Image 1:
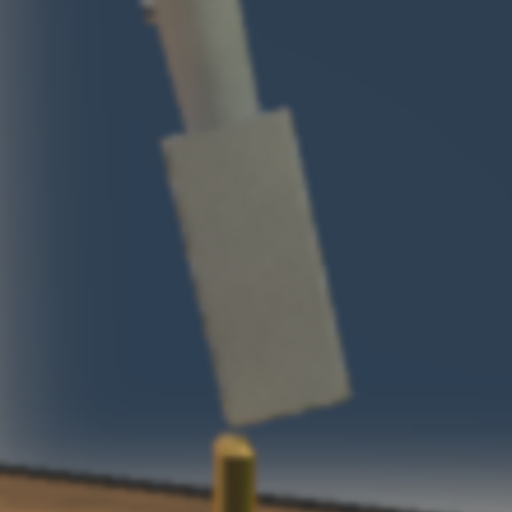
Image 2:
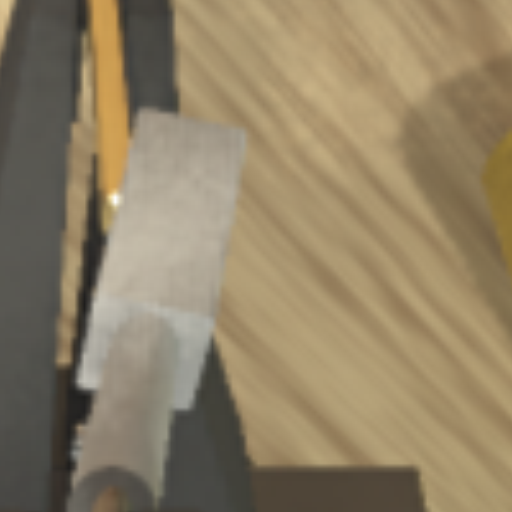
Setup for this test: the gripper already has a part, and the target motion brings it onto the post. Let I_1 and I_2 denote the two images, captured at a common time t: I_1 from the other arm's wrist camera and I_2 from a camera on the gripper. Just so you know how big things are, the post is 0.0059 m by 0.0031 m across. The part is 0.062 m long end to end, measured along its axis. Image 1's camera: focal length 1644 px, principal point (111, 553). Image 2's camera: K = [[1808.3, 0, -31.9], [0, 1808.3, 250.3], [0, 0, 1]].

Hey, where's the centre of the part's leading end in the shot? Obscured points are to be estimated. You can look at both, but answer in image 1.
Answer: (285, 400)

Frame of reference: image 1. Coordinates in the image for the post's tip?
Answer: (234, 439)

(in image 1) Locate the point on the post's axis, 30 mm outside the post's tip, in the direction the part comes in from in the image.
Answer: (236, 54)

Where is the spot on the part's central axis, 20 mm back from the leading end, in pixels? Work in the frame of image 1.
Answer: (233, 170)

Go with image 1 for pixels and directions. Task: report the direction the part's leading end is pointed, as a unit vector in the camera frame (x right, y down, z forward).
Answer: [0.24, 0.94, 0.24]

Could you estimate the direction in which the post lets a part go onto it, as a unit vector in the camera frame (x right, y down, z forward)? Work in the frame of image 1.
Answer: [0.02, 0.96, 0.27]

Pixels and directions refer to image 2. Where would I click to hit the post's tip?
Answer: (119, 220)

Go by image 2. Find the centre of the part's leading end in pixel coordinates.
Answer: (182, 165)

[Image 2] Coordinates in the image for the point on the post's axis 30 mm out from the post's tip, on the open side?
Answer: (140, 471)

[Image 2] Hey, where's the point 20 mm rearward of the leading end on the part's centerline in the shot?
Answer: (150, 321)

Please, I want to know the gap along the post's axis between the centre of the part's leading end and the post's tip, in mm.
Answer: 1.4

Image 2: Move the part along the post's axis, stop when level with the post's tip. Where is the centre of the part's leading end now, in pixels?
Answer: (181, 155)

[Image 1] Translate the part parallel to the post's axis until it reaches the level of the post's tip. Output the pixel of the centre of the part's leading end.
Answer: (285, 416)

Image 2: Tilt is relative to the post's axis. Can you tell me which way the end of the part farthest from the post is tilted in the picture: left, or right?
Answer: Left

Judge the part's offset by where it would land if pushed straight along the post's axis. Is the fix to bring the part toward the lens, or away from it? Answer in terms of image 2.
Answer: Away from the lens, 8.4 mm.

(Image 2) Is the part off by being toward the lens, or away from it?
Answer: Toward the lens, 8.4 mm.

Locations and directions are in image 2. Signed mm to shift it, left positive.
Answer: 6.7 mm

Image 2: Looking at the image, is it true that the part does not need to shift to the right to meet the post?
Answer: Yes

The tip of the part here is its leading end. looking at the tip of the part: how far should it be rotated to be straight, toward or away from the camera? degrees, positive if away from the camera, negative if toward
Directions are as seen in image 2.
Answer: -4°

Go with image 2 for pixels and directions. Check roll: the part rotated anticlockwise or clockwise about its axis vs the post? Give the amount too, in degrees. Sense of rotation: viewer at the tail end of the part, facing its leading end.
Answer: 3° clockwise
